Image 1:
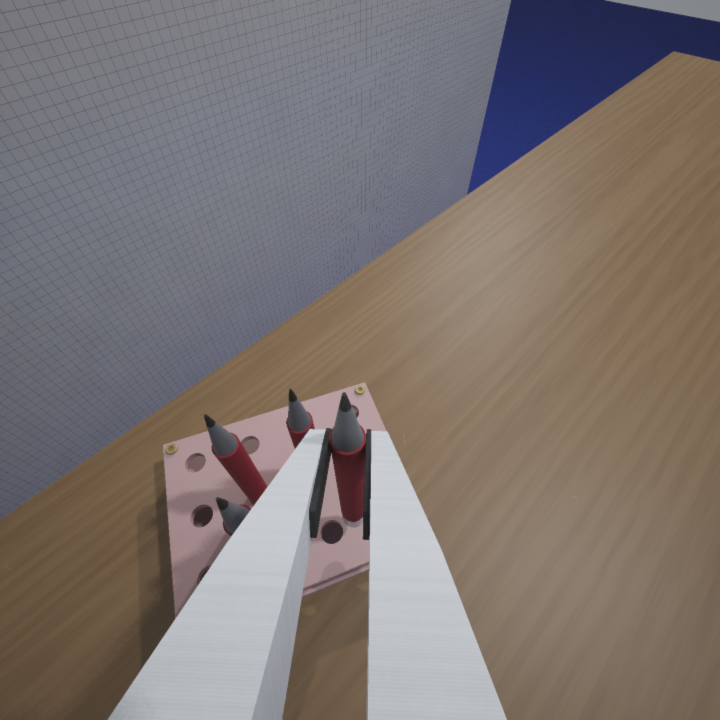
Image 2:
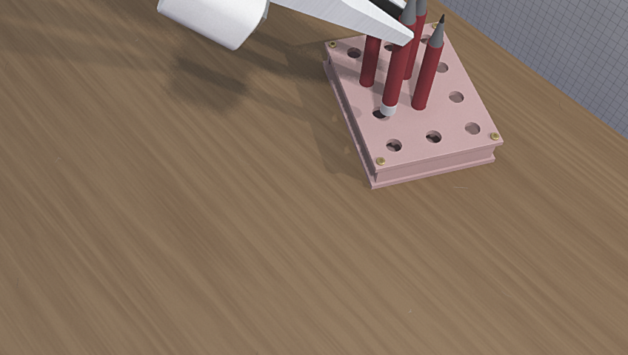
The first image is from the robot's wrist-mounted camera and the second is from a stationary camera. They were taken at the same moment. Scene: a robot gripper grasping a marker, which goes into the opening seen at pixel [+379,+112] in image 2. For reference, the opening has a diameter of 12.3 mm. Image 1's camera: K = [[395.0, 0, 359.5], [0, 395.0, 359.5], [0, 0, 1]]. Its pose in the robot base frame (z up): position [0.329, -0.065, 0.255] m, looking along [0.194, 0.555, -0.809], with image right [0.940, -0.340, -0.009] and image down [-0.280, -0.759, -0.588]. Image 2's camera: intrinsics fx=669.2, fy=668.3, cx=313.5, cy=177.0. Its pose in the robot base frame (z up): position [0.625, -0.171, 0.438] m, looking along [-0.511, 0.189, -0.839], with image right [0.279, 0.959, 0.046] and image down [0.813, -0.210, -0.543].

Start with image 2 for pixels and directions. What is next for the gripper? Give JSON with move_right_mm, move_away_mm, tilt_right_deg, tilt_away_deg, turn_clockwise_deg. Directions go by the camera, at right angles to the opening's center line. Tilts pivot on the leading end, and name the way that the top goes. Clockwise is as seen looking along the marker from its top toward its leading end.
{"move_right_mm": -5.5, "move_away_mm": 11.4, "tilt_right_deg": 0, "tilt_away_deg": 0, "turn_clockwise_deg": 0}

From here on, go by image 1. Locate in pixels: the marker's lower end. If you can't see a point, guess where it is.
(353, 515)

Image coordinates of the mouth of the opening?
(331, 531)

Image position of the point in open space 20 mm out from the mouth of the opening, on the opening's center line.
(329, 522)

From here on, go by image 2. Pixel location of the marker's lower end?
(387, 110)

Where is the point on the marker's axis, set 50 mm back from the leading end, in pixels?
(397, 65)

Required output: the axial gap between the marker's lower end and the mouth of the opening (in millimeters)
17.7 mm

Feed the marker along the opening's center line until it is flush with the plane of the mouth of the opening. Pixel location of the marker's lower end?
(384, 125)

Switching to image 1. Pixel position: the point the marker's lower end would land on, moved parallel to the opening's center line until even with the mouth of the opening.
(354, 524)
